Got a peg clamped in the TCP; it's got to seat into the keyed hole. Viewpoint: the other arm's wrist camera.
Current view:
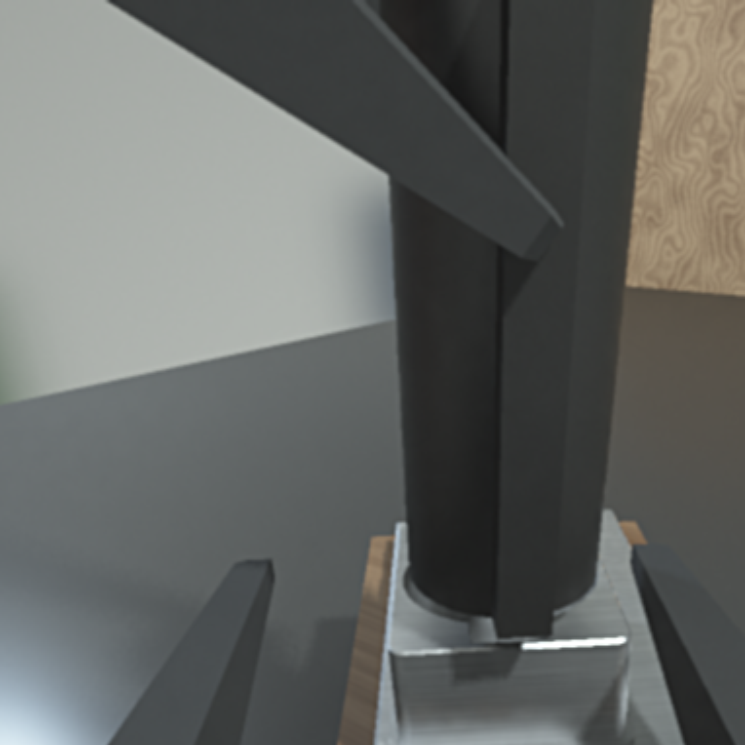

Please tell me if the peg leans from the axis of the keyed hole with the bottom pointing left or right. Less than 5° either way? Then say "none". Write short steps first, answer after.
Bottom at (502, 565)
50 mm back along its center line: (508, 284)
If it were straight, that would be at (493, 281)
The difference has a component of 14.6 px right
At about 6.5 px/mm, that's 14.6 / 6.5 = 2.2 mm
Its top leans asin(2.2 / 50) = 3° that way, so its bottom points left
=> none
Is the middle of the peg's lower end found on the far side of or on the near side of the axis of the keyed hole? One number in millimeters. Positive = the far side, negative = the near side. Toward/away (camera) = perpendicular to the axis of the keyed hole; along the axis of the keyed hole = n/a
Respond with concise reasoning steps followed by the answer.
Bottom at (502, 565), keyed hole at (499, 573)
Gap along the axis ≈ 8.2 mm
Pushed straight in, it lands at (503, 603)
Its miss has a component of 29.6 px to the near side
Scale that way ≈ 2.46 px/mm
Offset = 29.6 / 2.46 = 12.0 mm
=> -12.0
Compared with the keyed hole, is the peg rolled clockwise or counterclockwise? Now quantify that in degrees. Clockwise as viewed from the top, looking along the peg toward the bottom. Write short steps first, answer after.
Across its bottom, its midline runs from (409, 571) to (593, 559)
Matched to the keyed hole, that would run from (409, 567) to (594, 563)
So it's rolled about 5° counterclockwise
=> Counterclockwise, 5°
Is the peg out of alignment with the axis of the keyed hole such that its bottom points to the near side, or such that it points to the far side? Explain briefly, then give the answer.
Bottom at (502, 565)
50 mm back along its center line: (508, 284)
If it were straight, that would be at (493, 281)
The difference has a component of 2.9 px to the near side
At about 0.96 px/mm, that's 2.9 / 0.96 = 3.0 mm
Its top leans asin(3.0 / 50) = 3° that way, so its bottom points to the far side
=> Far side
